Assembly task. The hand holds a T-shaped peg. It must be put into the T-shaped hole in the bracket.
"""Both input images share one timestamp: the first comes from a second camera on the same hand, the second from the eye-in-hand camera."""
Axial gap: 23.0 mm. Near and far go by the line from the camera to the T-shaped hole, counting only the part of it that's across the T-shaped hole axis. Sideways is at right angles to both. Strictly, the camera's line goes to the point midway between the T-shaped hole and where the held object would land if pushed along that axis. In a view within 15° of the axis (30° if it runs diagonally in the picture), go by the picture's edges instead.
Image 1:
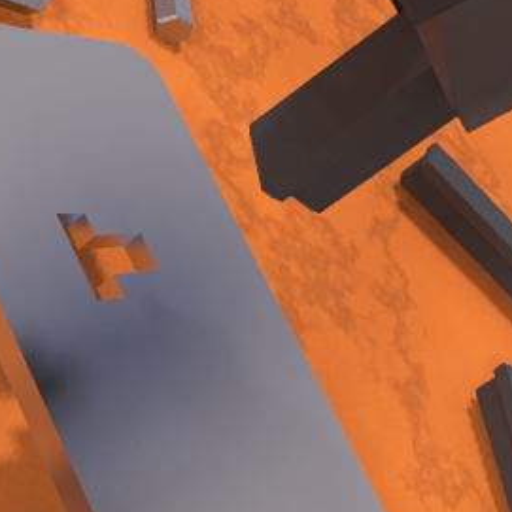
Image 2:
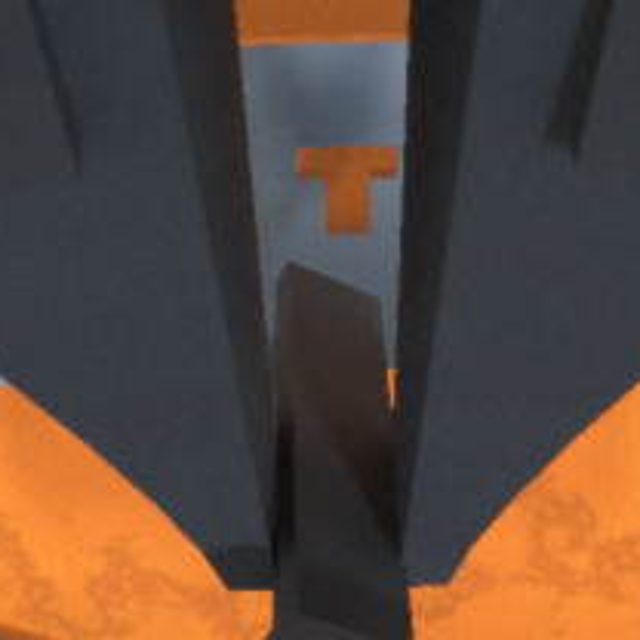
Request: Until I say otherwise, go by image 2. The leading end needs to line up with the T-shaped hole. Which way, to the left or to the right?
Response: Right
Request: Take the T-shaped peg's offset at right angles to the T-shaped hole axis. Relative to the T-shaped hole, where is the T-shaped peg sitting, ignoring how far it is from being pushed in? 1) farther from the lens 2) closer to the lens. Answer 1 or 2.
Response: 1
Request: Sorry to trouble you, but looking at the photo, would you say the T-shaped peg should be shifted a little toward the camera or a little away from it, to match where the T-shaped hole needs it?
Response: toward
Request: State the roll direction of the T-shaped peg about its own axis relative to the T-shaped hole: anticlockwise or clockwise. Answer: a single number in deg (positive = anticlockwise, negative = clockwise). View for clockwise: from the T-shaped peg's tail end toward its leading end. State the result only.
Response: -29.6
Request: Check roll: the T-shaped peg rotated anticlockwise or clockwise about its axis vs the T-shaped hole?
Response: Clockwise
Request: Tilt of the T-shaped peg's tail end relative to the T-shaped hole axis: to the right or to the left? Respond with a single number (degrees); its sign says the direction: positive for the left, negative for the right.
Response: -1.2
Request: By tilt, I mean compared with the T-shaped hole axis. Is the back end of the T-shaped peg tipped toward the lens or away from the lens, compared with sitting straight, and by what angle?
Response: Away from the lens, 9.6°
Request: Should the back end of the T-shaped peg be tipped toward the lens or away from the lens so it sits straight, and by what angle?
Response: Toward the lens, 9.6°
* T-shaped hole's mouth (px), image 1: (114, 253)
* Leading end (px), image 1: (282, 182)
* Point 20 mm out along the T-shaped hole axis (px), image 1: (223, 162)
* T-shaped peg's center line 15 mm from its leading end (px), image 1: (385, 107)
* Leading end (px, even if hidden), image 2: (310, 311)
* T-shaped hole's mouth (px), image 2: (348, 191)
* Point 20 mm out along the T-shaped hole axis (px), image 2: (352, 262)
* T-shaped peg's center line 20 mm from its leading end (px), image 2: (316, 437)
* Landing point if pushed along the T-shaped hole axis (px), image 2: (310, 224)
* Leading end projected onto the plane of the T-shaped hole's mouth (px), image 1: (155, 283)
